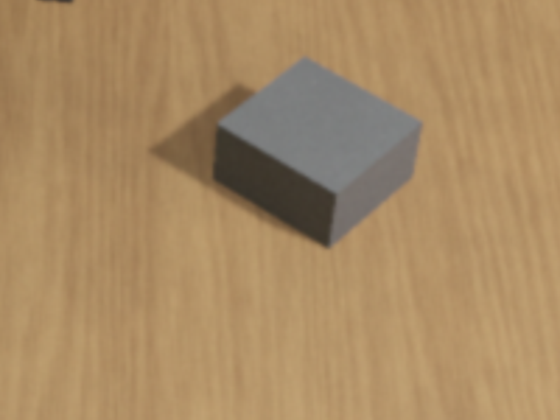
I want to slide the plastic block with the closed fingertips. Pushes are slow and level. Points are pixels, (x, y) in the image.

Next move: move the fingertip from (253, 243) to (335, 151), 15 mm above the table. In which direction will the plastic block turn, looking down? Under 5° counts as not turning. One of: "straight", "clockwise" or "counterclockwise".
counterclockwise
